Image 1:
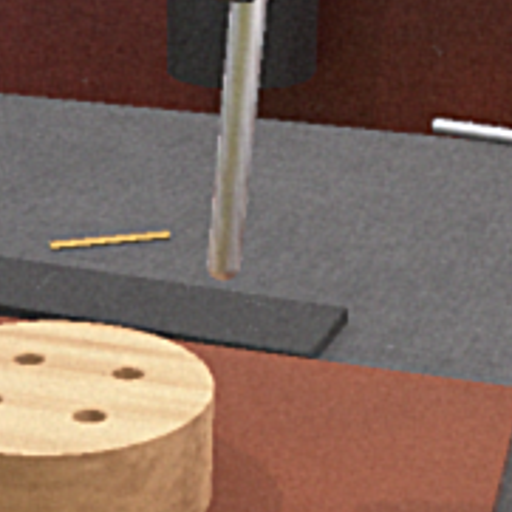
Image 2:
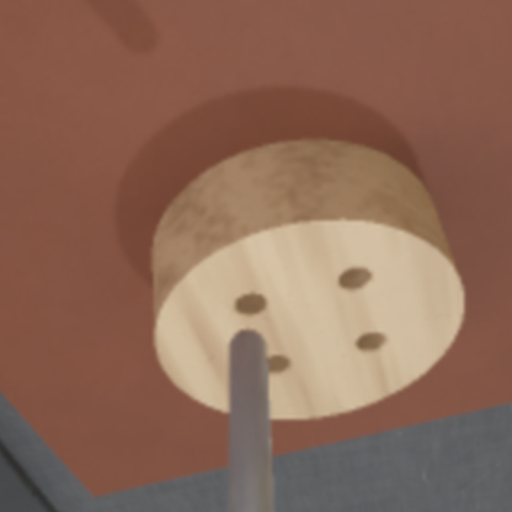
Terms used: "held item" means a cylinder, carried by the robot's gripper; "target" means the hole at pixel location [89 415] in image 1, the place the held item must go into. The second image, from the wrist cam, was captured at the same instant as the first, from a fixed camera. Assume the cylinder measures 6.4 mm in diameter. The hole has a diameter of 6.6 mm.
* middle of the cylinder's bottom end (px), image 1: (222,279)
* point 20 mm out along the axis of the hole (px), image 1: (88,316)
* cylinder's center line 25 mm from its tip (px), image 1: (234,151)
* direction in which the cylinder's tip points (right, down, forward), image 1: [-0.06, 0.96, 0.29]
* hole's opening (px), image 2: (355,279)
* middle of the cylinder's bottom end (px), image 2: (247,333)
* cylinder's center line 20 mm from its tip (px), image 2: (249,434)
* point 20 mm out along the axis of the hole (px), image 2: (375,359)
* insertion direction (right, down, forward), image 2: [-0.11, -0.76, 0.64]
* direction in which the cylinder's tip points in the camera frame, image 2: [-0.02, -0.75, 0.66]
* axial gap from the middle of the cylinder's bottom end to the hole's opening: 23.0 mm
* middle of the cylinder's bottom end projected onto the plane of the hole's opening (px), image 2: (235,237)
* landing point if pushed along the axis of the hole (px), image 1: (219,390)
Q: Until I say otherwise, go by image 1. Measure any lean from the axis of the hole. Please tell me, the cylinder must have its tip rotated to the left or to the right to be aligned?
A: To the right.
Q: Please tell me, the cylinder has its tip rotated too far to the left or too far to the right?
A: Too far to the left.
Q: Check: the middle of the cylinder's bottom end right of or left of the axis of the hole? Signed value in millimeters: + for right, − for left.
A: 24.8
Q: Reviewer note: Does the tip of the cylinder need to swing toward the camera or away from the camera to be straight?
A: The tip needs to swing 3° away from the camera.
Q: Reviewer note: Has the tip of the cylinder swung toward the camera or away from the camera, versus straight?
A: The tip has swung 3° toward the camera.
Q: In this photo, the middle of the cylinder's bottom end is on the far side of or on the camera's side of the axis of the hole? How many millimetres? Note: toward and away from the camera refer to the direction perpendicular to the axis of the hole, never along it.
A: far side, 12.4 mm
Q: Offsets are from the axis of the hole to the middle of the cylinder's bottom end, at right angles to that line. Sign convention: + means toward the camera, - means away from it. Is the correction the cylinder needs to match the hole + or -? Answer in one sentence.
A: The correction is +.
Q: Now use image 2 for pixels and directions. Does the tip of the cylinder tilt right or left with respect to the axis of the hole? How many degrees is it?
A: right, 4 deg
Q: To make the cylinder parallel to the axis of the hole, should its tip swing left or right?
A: left
